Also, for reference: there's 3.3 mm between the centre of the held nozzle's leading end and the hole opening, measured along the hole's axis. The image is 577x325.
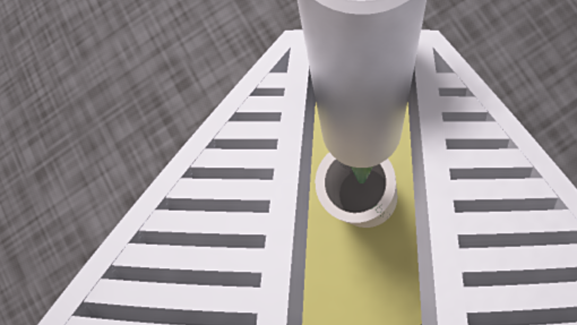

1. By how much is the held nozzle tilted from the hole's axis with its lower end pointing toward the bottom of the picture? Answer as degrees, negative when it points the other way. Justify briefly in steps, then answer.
Lower end at (361, 179)
50 mm back along its center line: (361, 107)
If it were straight, that would be at (342, 149)
The difference has a component of 41.7 px toward the top of the picture
At about 5.8 px/mm, that's 41.7 / 5.8 = 7.2 mm
Its tail end leans asin(7.2 / 50) = 8° that way, so its lower end points toward the bottom of the picture
Final answer: 8
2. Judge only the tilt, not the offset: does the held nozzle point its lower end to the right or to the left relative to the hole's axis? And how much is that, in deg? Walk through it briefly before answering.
Lower end at (361, 179)
50 mm back along its center line: (361, 107)
If it were straight, that would be at (342, 149)
The difference has a component of 18.8 px to the right
At about 5.87 px/mm, that's 18.8 / 5.87 = 3.2 mm
Its tail end leans asin(3.2 / 50) = 4° that way, so its lower end points to the left
Final answer: Left, 4°
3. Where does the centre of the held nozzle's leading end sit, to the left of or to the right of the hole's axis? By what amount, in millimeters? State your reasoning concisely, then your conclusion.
Lower end at (361, 179), hole at (355, 182)
Gap along the axis ≈ 3.3 mm
Pushed straight in, it lands at (362, 181)
Its miss has a component of 7.3 px to the right
Scale that way ≈ 3.95 px/mm
Offset = 7.3 / 3.95 = 1.8 mm
Final answer: Right, 1.8 mm
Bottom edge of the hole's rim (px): (355, 213)
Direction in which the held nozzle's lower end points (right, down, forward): [-0.02, 0.36, 0.93]
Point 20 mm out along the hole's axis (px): (348, 173)
